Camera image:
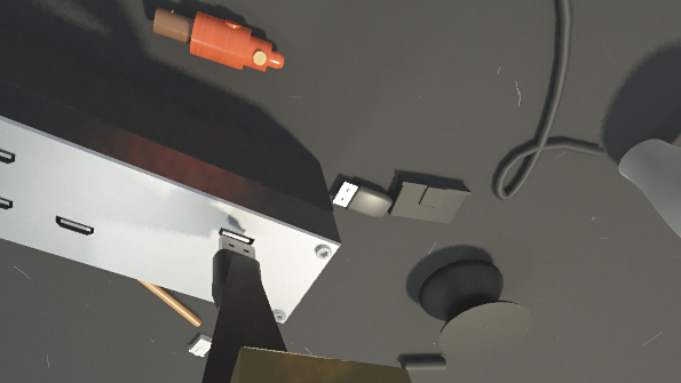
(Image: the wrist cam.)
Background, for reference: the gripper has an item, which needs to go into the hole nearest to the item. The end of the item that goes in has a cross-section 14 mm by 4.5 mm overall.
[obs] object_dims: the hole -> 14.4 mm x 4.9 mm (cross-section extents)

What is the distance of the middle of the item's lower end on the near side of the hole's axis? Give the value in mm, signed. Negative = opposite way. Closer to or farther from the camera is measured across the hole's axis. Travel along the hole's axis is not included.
+2
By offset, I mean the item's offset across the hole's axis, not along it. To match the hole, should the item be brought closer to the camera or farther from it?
Farther
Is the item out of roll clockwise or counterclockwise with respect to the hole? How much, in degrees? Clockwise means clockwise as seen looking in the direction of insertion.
clockwise, 6°
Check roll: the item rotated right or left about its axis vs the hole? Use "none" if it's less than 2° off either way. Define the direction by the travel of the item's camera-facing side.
right
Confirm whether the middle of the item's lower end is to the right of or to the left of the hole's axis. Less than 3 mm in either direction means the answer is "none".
none
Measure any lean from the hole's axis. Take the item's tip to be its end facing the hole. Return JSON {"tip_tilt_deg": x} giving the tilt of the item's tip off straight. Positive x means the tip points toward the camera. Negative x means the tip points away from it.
{"tip_tilt_deg": 5}
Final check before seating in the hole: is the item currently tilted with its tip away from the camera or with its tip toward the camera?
It is tilted with its tip 5° toward the camera.
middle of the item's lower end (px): (235, 244)
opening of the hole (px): (235, 238)
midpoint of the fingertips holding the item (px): (237, 278)
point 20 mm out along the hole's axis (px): (233, 270)
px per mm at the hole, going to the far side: 2.0
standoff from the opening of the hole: 7 mm
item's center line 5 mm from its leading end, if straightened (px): (235, 252)
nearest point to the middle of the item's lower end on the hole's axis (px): (235, 249)
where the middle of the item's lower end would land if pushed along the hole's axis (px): (236, 233)
